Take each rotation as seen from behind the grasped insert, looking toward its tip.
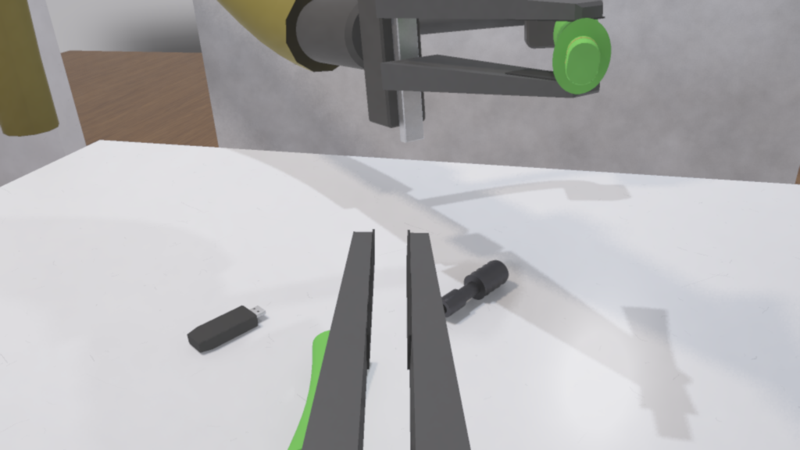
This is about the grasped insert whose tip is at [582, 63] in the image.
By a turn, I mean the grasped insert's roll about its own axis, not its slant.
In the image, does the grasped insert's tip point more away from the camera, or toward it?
Toward

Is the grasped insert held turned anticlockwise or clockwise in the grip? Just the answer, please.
Anticlockwise
